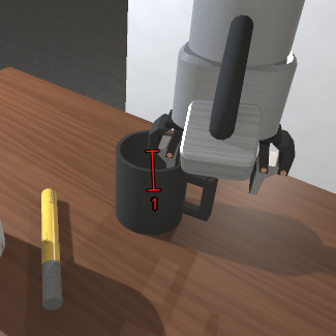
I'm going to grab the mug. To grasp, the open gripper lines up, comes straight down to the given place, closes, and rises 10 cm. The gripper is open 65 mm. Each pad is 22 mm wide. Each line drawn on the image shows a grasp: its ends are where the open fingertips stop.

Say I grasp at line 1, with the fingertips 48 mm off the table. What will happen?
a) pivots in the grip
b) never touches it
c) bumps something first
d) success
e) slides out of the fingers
c
